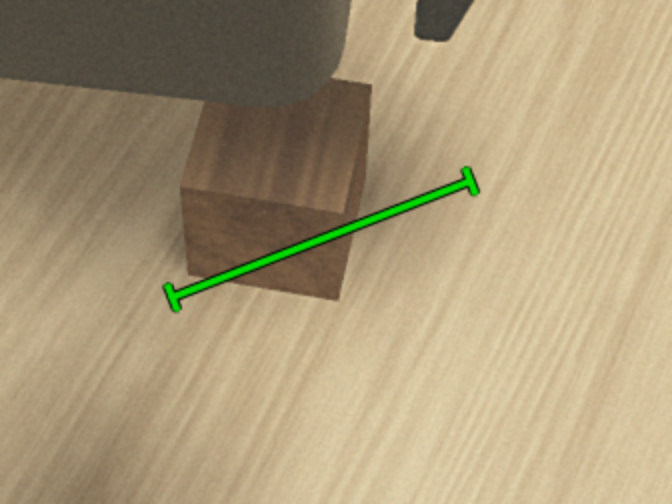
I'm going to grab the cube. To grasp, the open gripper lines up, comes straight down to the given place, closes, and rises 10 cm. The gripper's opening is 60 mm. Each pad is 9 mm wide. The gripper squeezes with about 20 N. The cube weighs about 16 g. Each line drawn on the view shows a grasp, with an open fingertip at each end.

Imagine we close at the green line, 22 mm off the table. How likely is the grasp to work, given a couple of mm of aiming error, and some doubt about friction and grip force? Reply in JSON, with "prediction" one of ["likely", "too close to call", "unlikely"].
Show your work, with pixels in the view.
Open fingertips: [172, 297] and [470, 181]
Way in: clear.
The fingers overlap it by 7 mm from their tips.
They only catch its edge, so the first finger pushes it aside.
Answer: {"prediction": "unlikely"}
